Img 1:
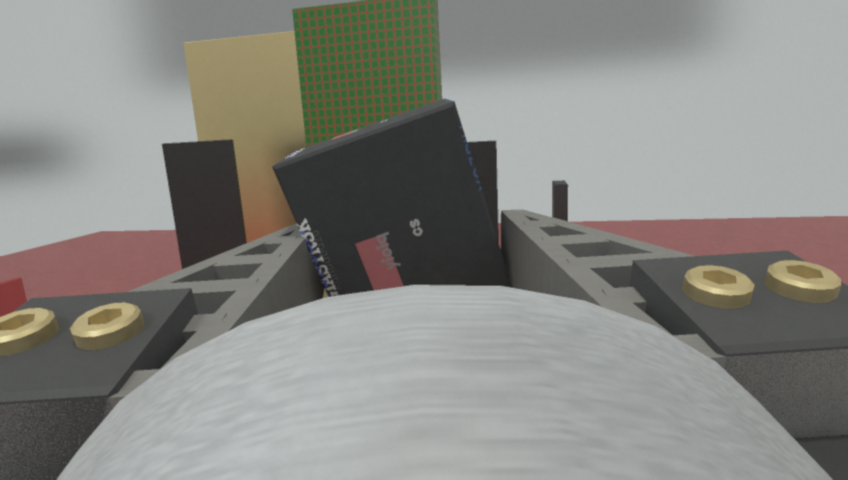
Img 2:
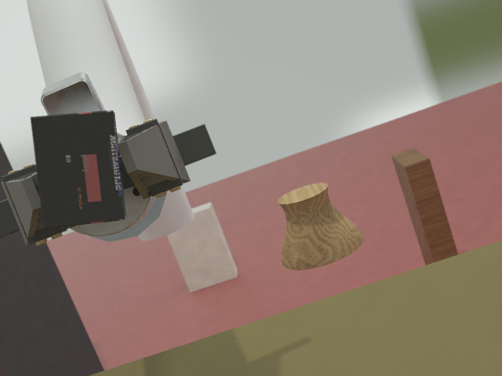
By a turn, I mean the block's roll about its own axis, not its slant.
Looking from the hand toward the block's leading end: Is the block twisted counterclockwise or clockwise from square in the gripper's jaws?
counterclockwise
